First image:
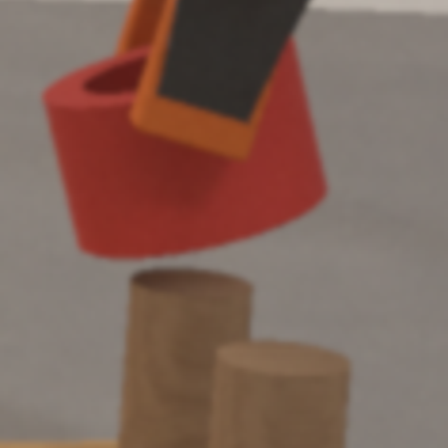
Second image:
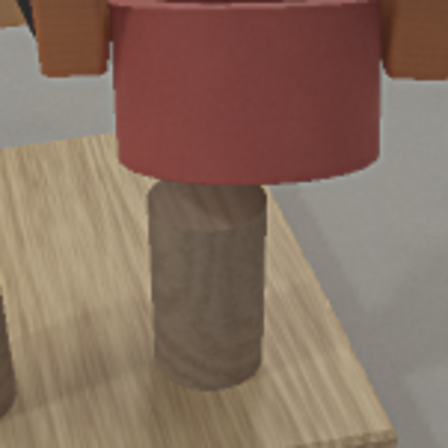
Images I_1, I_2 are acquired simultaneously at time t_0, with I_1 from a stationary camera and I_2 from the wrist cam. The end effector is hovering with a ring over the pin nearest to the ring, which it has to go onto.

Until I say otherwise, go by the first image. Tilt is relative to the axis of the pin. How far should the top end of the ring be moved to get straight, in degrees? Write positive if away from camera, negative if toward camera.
+3°
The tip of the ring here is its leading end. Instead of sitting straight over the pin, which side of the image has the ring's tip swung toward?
Right
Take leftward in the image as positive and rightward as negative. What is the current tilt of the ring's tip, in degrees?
-17°
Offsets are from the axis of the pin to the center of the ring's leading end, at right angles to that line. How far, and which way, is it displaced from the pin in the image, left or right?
0.8 mm right
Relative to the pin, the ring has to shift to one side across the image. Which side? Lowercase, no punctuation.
left
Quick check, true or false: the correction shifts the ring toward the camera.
True
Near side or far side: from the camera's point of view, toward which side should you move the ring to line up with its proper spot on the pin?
Near side
